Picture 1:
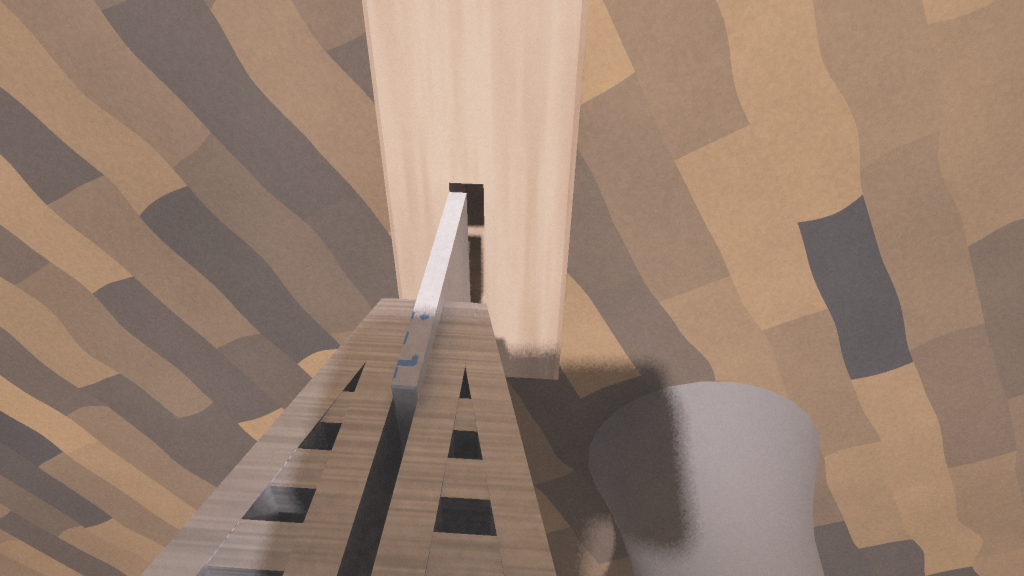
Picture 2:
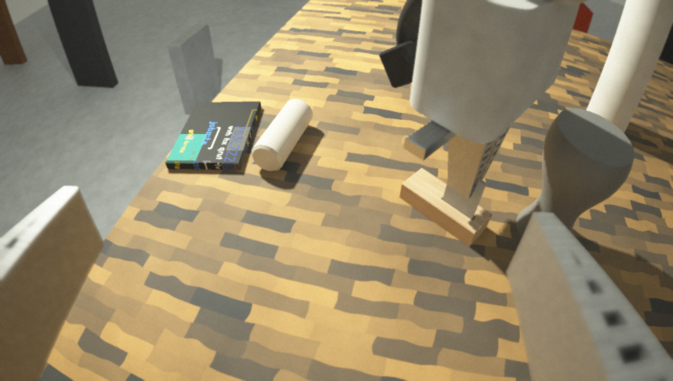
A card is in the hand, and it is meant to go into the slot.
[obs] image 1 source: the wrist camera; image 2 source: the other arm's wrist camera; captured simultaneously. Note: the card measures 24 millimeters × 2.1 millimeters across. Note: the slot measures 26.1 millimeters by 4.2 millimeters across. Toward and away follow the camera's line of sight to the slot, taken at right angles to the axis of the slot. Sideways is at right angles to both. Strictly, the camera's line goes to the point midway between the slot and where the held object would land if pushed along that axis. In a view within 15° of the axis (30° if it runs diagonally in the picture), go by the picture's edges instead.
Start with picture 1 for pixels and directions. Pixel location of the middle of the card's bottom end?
(461, 271)
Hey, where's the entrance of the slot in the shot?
(469, 271)
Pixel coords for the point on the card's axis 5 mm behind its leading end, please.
(456, 295)
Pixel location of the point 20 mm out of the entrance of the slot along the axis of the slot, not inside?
(446, 381)
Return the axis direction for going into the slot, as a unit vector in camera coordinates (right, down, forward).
[0.06, -0.61, 0.79]
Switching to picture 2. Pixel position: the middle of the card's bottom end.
(457, 208)
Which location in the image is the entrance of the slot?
(458, 207)
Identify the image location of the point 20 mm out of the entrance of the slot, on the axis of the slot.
(465, 186)
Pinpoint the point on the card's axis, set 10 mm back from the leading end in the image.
(461, 198)
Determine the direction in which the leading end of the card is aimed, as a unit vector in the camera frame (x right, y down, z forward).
[0.00, 0.69, 0.73]
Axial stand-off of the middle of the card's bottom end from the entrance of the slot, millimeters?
0.2 mm
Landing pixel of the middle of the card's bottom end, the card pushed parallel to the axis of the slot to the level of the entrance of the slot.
(457, 208)
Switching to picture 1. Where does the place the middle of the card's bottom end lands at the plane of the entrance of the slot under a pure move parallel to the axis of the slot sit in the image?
(461, 271)
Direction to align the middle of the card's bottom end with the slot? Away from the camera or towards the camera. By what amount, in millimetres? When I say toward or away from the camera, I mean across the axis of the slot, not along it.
towards, 0.2 mm
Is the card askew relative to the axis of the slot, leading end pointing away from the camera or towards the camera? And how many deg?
0°
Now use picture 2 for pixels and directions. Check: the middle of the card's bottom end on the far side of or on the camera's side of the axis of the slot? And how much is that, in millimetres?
camera's side, 1.0 mm
